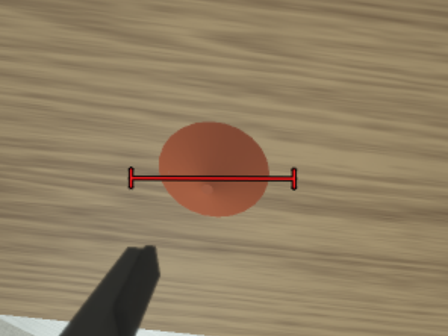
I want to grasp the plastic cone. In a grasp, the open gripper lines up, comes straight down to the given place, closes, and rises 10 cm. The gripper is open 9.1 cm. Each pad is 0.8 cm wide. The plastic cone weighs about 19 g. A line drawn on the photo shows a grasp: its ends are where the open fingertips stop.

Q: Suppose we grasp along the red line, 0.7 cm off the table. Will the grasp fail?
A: Yes
